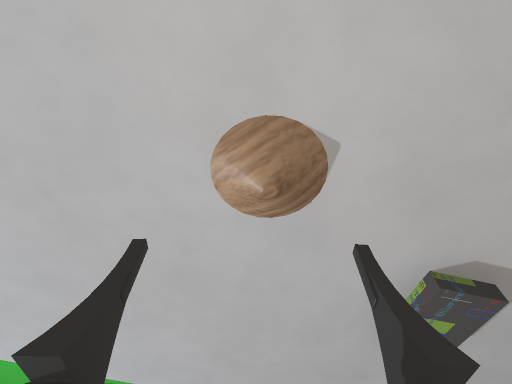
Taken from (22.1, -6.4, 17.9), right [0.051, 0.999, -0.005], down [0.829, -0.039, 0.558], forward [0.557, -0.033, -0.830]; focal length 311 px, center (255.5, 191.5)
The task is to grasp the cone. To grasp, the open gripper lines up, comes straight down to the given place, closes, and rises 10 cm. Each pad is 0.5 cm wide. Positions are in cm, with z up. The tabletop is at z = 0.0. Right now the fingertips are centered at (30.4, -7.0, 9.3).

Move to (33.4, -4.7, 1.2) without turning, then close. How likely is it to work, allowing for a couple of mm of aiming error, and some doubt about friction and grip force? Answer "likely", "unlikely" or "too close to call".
unlikely

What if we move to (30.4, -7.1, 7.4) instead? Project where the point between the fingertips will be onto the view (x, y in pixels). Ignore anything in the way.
(249, 215)
